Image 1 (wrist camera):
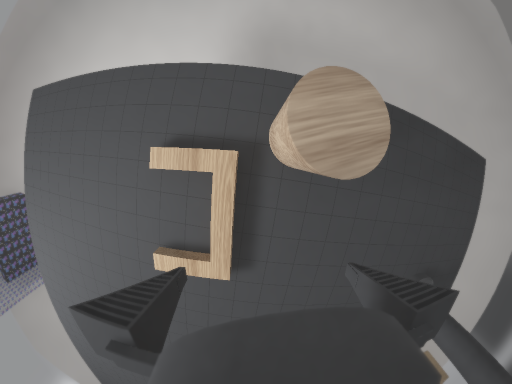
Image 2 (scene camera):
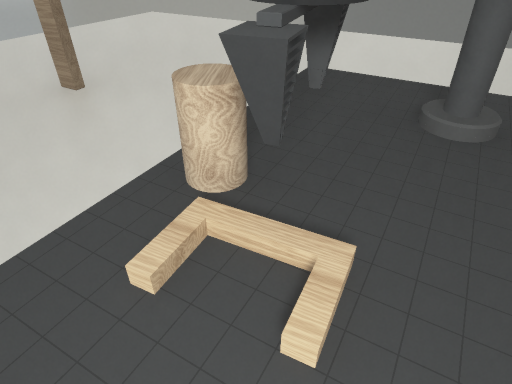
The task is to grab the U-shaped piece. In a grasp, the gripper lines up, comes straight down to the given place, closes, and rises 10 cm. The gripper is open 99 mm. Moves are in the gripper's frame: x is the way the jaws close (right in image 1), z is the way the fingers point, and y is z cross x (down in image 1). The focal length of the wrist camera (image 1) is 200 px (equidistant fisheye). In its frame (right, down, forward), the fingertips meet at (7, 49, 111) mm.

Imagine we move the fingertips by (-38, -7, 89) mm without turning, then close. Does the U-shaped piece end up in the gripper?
Yes
